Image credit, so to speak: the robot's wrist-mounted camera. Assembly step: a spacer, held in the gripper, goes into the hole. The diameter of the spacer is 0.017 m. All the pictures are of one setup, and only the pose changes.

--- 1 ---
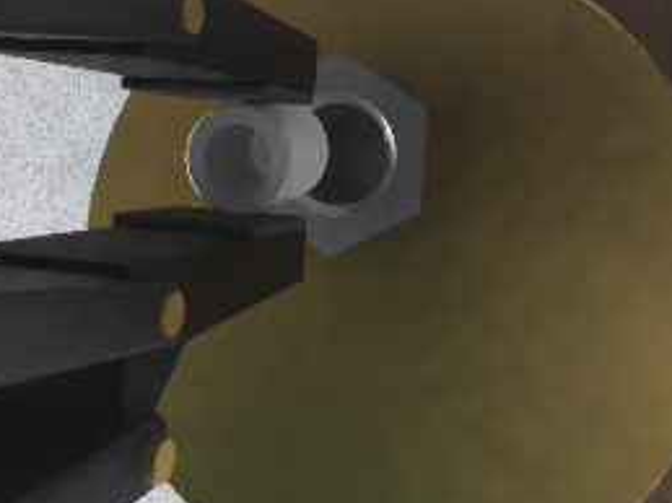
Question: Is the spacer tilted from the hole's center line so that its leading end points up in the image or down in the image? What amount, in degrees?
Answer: up, 5°

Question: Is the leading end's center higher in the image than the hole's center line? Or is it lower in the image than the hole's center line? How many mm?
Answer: higher, 0.7 mm

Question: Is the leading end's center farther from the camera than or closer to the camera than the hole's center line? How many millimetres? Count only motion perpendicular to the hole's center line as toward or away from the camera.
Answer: farther, 2.6 mm
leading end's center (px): (279, 149)
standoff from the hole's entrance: 25.0 mm

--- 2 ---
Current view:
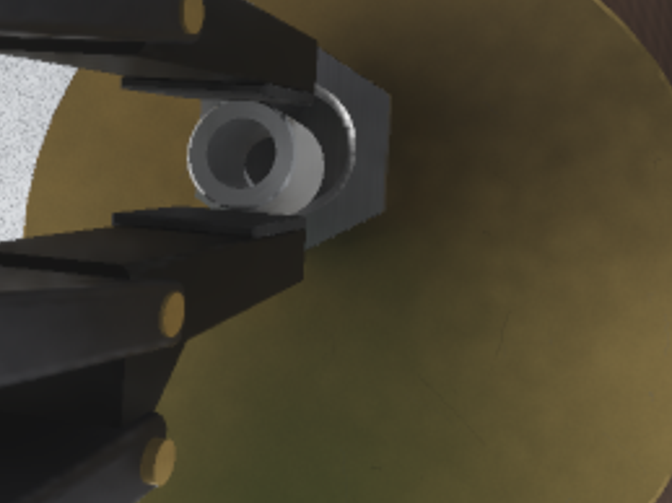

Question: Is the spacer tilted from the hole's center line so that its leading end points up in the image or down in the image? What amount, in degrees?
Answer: down, 7°

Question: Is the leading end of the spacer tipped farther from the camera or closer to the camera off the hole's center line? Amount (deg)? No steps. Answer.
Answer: farther, 5°

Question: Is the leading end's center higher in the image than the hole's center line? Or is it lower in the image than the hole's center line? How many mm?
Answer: lower, 3.5 mm

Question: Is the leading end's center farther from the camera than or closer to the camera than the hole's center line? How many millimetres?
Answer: farther, 0.2 mm
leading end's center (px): (274, 167)
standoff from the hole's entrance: 7.1 mm

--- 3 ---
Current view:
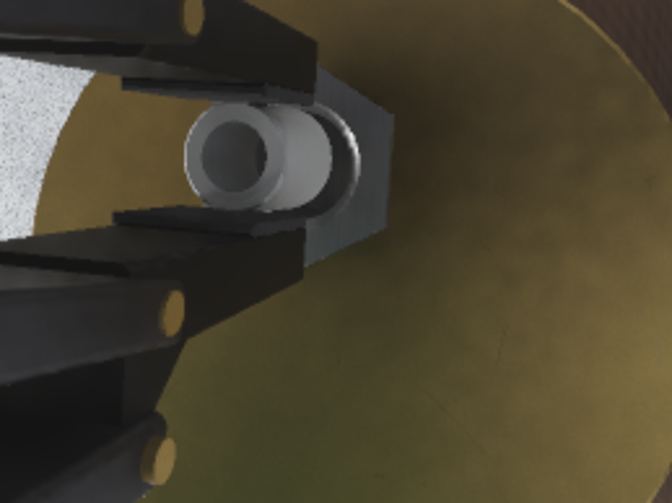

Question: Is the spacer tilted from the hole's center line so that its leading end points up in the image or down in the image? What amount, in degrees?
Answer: down, 1°

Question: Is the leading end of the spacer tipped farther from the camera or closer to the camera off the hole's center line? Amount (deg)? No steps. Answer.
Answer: closer, 5°

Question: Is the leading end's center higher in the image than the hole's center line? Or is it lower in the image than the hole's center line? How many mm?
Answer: higher, 1.2 mm

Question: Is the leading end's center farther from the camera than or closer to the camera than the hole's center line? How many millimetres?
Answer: closer, 1.9 mm
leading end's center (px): (284, 158)
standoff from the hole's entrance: 12.3 mm

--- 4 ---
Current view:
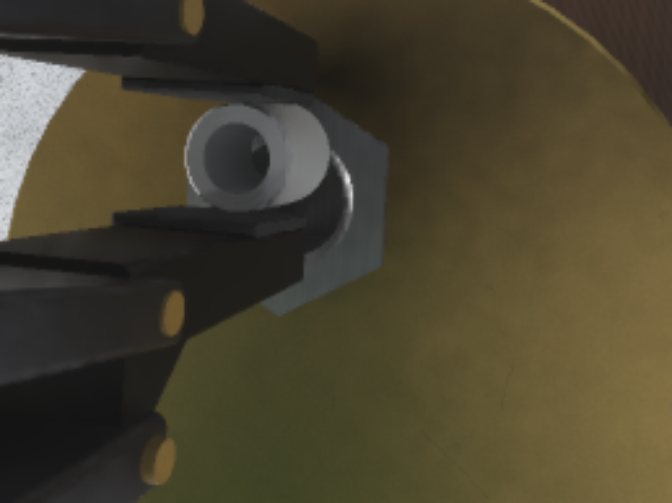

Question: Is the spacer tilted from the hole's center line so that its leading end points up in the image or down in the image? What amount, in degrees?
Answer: down, 1°

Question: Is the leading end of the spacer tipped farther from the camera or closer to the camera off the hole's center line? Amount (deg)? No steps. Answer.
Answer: closer, 3°

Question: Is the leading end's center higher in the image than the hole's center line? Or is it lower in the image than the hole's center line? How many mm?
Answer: higher, 7.8 mm
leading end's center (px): (281, 152)
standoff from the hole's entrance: 0.7 mm

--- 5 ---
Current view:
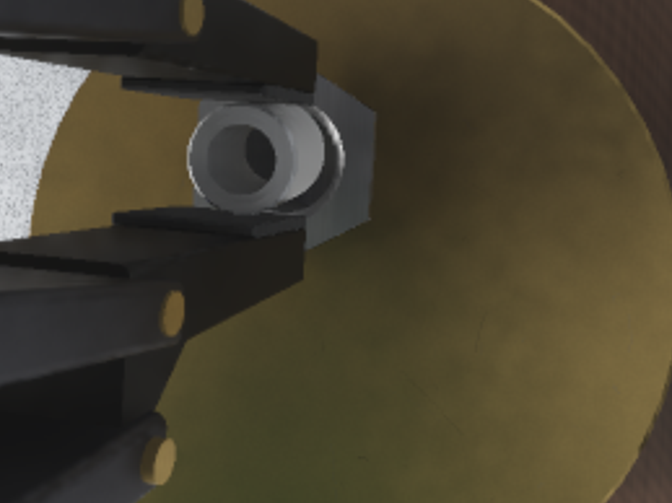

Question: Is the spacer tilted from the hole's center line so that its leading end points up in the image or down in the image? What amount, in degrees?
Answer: up, 5°

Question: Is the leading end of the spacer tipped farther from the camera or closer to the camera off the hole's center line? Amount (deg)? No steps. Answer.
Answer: farther, 3°

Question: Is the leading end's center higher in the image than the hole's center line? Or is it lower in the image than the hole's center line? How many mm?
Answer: higher, 1.7 mm

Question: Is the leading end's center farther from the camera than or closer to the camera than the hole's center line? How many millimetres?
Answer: closer, 4.9 mm
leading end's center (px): (275, 150)
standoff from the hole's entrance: 18.5 mm

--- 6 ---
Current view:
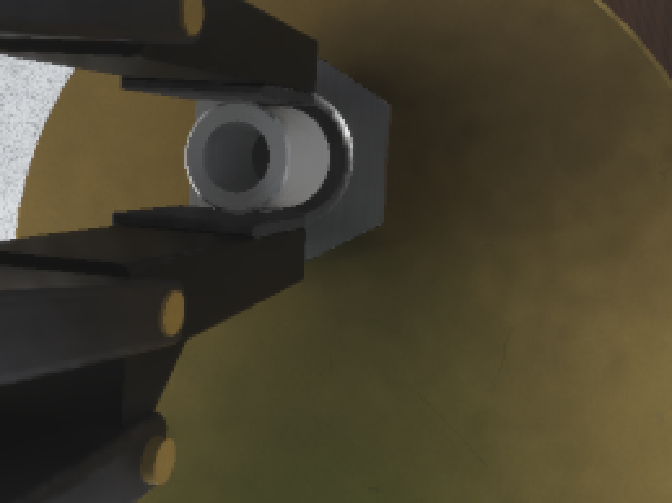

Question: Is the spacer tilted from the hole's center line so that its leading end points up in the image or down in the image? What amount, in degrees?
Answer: 0°

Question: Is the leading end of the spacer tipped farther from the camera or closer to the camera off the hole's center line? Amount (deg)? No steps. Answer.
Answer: 0°

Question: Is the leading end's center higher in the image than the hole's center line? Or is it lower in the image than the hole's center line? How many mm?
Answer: 0.0 mm

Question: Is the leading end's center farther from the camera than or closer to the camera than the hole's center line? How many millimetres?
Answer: 0.0 mm
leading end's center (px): (281, 157)
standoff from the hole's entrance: 2.3 mm

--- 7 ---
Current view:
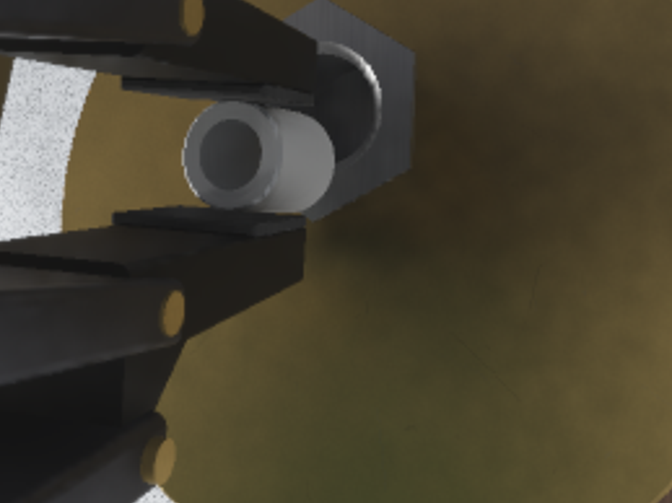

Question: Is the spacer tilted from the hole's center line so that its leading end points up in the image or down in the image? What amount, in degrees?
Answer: down, 2°

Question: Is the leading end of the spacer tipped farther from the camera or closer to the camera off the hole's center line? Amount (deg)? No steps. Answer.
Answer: closer, 4°

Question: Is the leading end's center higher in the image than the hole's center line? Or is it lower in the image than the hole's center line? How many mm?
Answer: lower, 9.9 mm

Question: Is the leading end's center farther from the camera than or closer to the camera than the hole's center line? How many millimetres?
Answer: farther, 0.1 mm
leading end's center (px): (288, 162)
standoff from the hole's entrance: 9.3 mm

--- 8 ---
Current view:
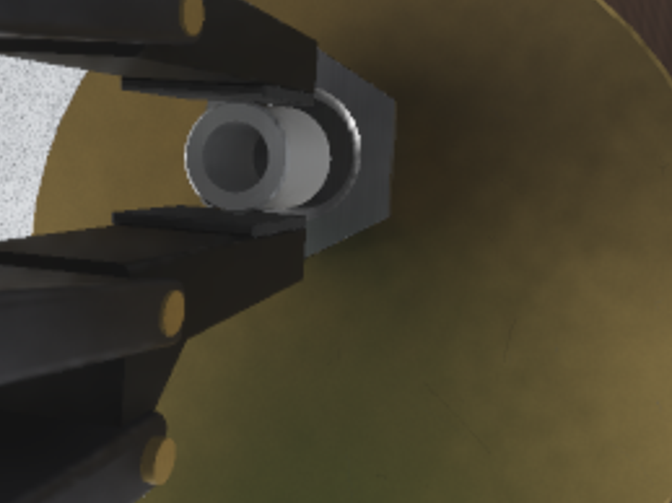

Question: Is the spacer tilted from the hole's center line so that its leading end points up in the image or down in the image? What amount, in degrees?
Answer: 0°

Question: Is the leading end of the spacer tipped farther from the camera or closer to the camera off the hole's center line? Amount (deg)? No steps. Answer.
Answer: 0°

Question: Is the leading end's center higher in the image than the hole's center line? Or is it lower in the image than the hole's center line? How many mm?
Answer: lower, 0.9 mm

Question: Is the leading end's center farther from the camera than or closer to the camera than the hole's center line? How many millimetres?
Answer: closer, 0.2 mm
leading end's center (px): (282, 157)
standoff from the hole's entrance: 6.8 mm
